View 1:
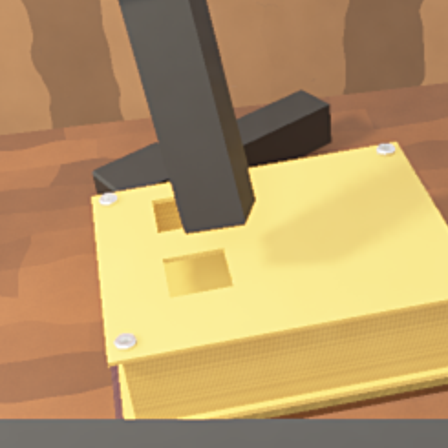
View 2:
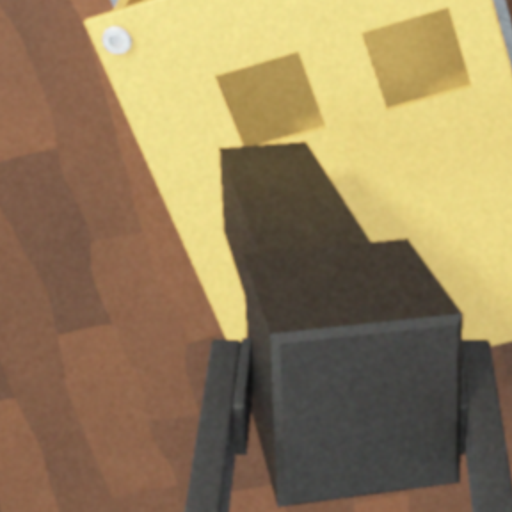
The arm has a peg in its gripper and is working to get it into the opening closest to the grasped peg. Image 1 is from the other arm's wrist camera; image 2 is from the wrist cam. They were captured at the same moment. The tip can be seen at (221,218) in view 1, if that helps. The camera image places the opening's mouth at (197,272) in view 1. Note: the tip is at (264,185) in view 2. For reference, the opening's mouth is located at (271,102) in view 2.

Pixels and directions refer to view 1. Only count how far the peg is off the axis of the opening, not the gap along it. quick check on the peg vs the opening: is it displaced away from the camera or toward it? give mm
toward the camera, 2.6 mm
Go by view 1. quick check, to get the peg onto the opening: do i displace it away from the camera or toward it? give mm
away from the camera, 2.6 mm
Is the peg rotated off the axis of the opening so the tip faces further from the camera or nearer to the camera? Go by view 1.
nearer
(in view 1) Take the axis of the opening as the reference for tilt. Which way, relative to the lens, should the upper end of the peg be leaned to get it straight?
Toward the lens
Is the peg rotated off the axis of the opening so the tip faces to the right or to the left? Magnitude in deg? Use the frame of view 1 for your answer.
right, 7°
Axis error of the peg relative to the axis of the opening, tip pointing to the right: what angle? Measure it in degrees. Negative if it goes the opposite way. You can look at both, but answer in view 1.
7
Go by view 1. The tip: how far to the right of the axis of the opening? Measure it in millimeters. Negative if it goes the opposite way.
9.2
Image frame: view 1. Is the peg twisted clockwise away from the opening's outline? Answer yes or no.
Yes
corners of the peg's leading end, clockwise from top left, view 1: (199,211), (254,202), (244,225), (187,234)
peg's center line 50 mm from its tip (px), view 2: (306,276)
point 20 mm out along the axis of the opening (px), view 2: (264,143)
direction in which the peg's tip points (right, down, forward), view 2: [-0.21, -0.30, 0.93]
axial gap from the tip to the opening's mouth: 20.2 mm
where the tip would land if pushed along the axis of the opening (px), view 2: (271,142)
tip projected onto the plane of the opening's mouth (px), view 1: (228,273)
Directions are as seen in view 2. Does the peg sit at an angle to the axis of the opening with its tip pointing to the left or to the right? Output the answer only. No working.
left
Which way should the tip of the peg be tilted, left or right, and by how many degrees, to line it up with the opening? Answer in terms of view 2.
Right, 11 degrees
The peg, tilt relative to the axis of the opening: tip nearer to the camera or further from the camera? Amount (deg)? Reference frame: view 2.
further, 13°
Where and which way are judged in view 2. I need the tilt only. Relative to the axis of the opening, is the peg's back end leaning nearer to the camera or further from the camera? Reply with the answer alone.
nearer
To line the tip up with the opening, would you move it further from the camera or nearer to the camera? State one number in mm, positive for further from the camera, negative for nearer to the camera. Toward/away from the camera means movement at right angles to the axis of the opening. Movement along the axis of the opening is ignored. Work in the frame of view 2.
-9.4
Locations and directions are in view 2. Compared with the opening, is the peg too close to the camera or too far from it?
Too far
